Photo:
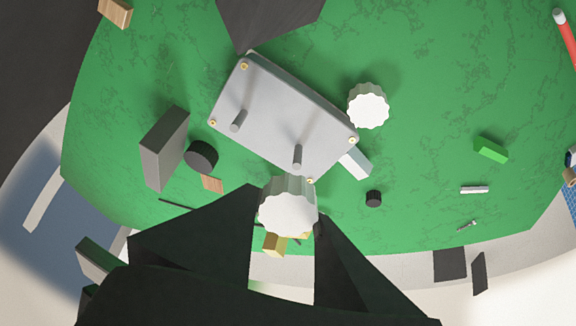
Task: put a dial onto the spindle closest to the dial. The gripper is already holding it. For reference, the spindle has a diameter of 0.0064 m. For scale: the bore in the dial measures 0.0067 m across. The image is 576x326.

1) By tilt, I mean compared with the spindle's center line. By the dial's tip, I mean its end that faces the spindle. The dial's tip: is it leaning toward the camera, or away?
away

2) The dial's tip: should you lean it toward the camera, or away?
toward

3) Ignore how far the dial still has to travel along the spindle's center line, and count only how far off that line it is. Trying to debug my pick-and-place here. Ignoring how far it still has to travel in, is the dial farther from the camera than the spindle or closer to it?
Closer

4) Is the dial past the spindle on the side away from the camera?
No

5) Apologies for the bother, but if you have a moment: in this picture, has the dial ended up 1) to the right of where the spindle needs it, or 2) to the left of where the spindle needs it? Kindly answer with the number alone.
2

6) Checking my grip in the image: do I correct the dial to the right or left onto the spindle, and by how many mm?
Right, 2.5 mm

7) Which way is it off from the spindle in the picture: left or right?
Left
